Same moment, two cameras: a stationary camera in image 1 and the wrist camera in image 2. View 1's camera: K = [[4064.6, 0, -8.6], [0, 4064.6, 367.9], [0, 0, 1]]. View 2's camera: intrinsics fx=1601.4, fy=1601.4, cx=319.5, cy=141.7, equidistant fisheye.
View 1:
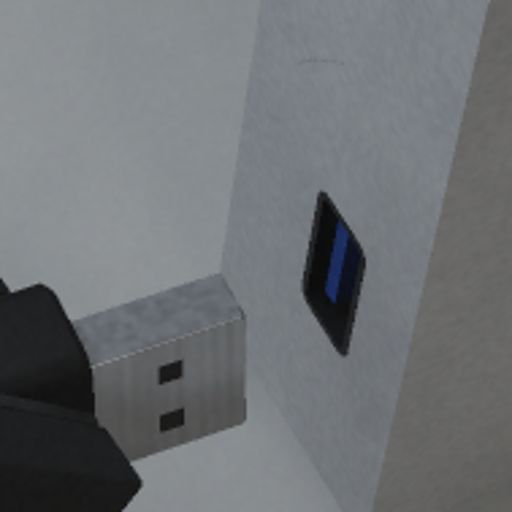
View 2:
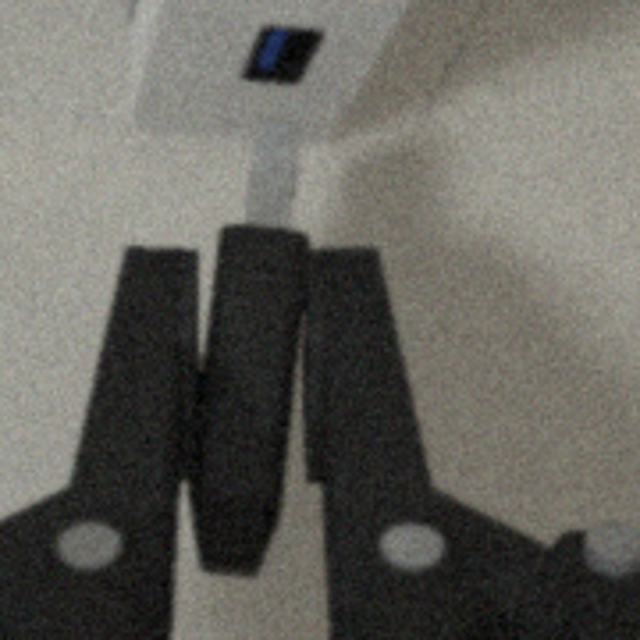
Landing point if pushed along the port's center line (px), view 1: [330, 307]
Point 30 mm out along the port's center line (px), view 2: [279, 344]
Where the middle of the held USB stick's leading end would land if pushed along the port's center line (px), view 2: [278, 70]
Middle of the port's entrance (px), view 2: [281, 56]
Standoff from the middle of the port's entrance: 7.8 mm

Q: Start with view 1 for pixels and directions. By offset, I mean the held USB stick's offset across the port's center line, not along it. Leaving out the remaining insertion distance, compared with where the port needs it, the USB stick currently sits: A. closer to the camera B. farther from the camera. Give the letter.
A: B

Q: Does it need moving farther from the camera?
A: No.

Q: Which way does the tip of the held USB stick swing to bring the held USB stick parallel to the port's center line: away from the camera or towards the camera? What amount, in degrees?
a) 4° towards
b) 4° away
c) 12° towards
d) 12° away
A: b

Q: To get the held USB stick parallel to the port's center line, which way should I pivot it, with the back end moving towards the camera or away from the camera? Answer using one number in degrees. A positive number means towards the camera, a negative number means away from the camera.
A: 4
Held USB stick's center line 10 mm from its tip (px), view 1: [101, 392]
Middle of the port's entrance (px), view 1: [333, 274]
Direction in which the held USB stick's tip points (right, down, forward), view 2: [0.10, -0.93, 0.35]
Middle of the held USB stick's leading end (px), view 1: [234, 347]

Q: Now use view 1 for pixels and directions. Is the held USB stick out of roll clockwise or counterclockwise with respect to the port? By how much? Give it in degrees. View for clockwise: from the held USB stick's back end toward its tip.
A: 9° counterclockwise

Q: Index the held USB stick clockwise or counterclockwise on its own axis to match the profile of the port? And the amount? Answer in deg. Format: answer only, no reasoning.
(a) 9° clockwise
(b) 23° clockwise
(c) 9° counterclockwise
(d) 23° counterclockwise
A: a
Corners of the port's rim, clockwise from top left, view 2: [267, 27], [319, 32], [294, 82], [245, 78]
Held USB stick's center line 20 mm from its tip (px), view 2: [255, 330]
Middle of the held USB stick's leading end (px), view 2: [278, 140]
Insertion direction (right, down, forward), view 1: [0.89, -0.37, 0.26]

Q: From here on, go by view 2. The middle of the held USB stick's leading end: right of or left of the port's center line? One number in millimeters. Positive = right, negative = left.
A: -0.3

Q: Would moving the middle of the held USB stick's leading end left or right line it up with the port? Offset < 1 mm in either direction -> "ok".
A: ok
